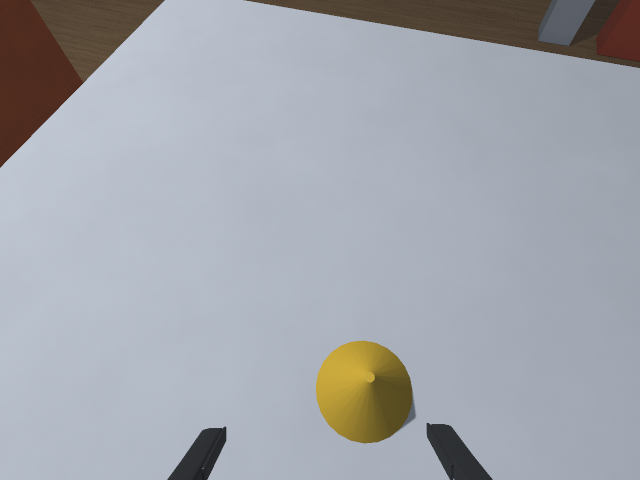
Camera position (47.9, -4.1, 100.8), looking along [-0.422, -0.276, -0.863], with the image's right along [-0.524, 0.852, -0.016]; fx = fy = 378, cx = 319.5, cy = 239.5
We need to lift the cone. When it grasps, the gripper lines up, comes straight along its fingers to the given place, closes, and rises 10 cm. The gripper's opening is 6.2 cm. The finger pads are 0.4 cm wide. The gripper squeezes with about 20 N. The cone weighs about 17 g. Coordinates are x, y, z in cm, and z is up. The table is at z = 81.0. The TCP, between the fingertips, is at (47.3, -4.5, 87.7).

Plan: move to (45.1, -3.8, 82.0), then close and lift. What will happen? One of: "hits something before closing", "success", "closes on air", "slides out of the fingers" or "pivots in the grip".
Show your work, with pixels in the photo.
Open fingertips: (296, 405) and (431, 402)
Their height above the table: 1.0 cm
Way in: clear.
The fingers overlap it by 0.8 cm from their tips.
They meet a corner or a slope.
That's too steep for friction to hold.
Answer: slides out of the fingers
